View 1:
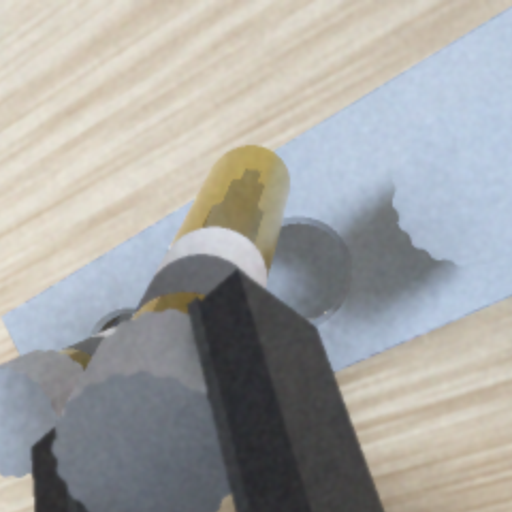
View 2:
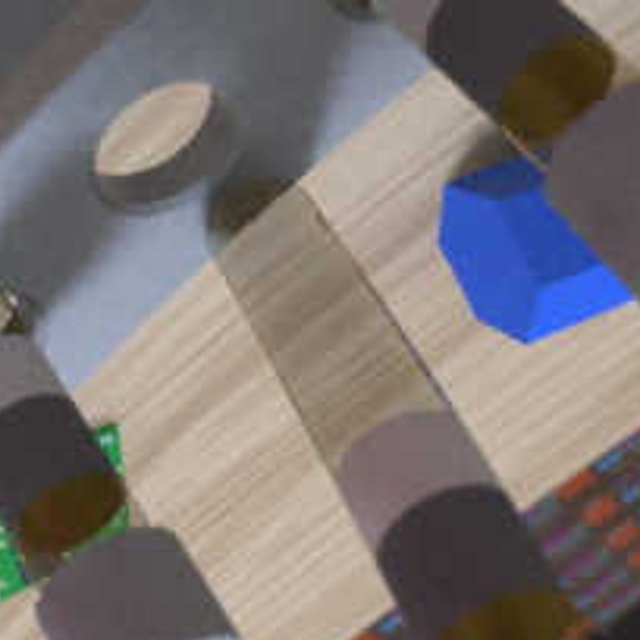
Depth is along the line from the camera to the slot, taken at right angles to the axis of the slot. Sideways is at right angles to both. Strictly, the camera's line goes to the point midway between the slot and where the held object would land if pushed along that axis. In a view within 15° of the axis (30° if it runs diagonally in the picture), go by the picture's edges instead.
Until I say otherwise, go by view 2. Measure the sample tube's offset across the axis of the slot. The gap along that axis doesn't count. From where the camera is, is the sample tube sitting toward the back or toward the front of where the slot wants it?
back
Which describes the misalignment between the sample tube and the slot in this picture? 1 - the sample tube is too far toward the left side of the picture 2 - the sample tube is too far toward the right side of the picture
2
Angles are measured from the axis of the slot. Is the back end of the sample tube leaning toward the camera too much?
Yes
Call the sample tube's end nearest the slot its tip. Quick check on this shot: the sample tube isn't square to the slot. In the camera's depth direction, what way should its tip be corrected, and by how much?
Toward the camera, 15°
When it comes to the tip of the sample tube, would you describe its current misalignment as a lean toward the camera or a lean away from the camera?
Away
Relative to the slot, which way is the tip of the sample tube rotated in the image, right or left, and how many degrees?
Right, 5 degrees
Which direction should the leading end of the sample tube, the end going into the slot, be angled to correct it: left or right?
left
